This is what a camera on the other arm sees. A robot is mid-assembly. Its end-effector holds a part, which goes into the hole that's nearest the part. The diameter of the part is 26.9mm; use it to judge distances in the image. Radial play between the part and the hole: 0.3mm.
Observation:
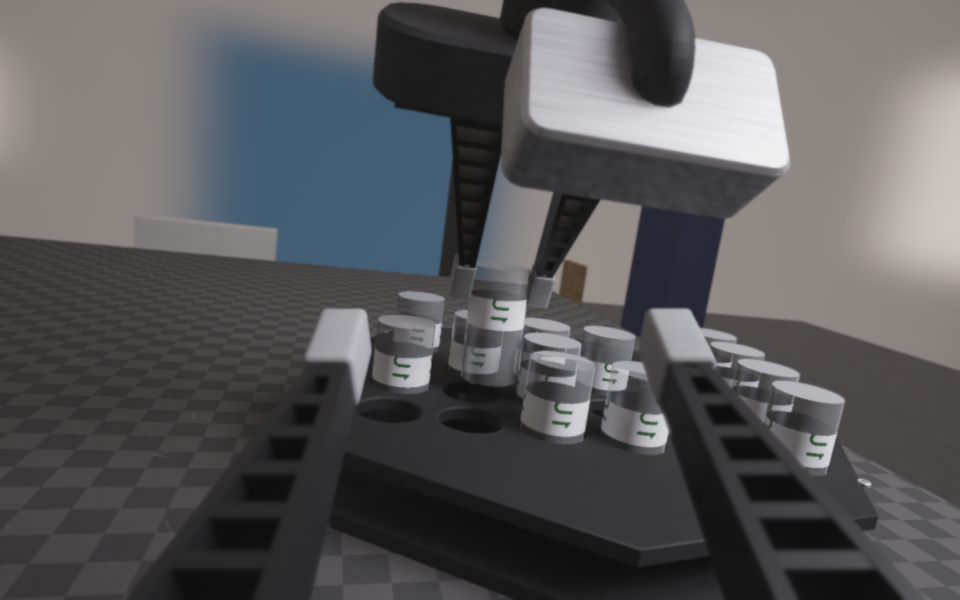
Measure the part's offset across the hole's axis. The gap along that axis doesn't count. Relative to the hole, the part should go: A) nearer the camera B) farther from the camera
A
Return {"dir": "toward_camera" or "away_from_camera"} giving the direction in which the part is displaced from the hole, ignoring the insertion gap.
{"dir": "away_from_camera"}
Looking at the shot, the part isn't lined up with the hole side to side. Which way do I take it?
Left
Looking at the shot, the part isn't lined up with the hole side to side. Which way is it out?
Right
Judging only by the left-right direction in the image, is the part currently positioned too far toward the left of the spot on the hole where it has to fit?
No
